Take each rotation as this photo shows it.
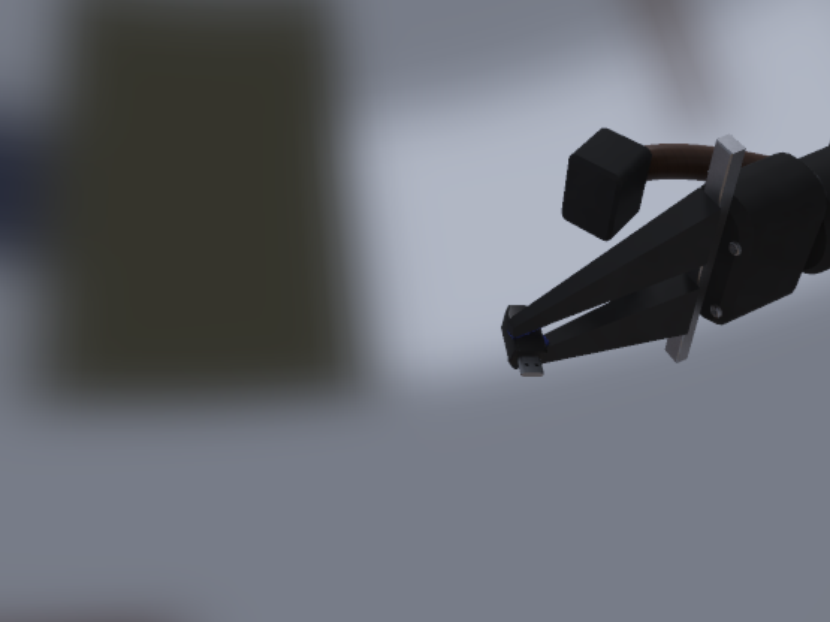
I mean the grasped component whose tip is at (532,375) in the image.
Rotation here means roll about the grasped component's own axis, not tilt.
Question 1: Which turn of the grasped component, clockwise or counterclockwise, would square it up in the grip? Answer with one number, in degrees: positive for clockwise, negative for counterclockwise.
-16
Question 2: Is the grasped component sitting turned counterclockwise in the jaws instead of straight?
no
